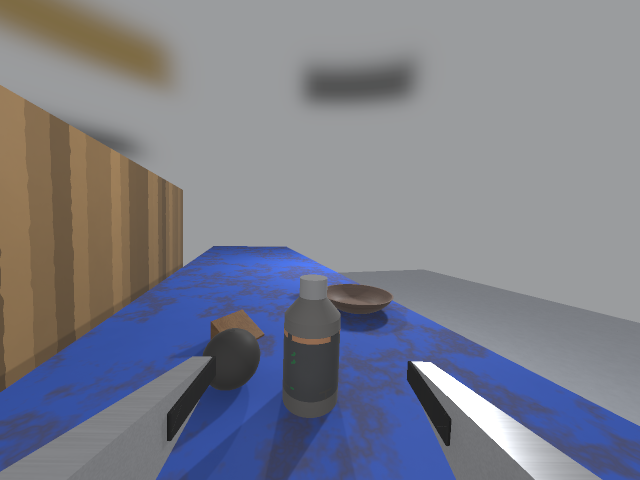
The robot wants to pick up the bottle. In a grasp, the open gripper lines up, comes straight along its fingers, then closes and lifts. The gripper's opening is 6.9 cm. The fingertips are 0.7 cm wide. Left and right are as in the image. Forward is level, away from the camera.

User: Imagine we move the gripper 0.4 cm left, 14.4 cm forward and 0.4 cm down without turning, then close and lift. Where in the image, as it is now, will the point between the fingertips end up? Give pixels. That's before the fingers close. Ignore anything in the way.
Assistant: (313, 282)

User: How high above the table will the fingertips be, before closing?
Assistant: 11.9 cm

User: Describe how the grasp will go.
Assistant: It's held firmly, and lifts cleanly.

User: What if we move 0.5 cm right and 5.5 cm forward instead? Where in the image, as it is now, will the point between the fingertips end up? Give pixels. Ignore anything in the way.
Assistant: (322, 311)

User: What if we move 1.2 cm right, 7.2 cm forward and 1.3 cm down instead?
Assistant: (332, 321)
